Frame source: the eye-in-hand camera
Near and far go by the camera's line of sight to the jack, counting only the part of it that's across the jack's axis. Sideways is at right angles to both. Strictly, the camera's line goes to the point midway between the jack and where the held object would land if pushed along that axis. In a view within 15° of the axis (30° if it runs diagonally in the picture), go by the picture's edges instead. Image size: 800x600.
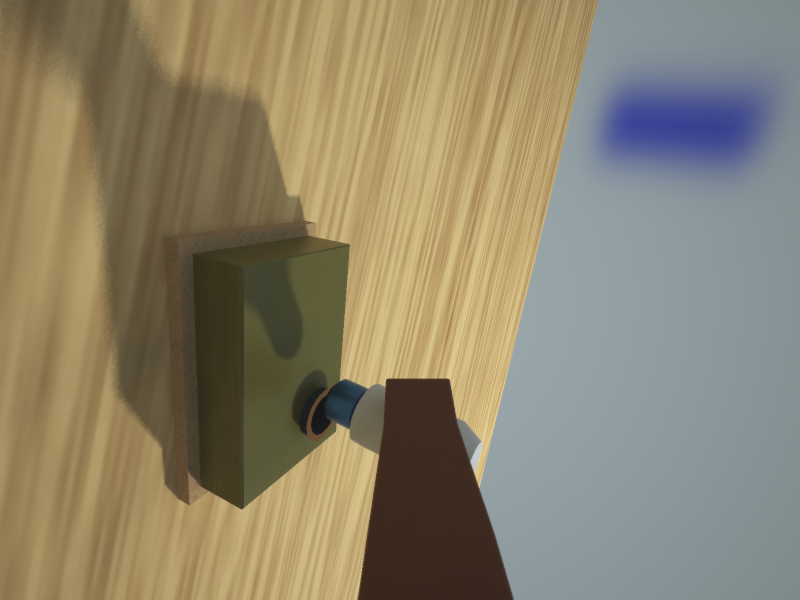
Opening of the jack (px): (323, 414)
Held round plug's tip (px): (333, 396)
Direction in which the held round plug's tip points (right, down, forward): [-0.86, -0.29, 0.42]
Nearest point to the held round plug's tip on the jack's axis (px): (339, 420)
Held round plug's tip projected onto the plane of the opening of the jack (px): (317, 390)
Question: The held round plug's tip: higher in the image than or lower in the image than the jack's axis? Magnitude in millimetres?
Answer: Higher, 6.8 mm
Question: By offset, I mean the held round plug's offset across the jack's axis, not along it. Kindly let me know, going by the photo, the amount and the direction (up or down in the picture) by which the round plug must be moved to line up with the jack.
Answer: Down, 6.8 mm
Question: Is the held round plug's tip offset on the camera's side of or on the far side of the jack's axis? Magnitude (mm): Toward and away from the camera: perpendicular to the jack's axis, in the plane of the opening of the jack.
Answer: Camera's side, 11.5 mm
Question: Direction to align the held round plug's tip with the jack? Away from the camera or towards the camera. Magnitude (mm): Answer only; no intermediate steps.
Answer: Away, 11.5 mm
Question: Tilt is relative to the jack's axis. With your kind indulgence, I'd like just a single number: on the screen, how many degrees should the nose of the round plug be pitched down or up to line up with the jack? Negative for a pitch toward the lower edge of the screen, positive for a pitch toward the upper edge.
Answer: -4°
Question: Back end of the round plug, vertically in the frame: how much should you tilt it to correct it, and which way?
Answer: 4°, up
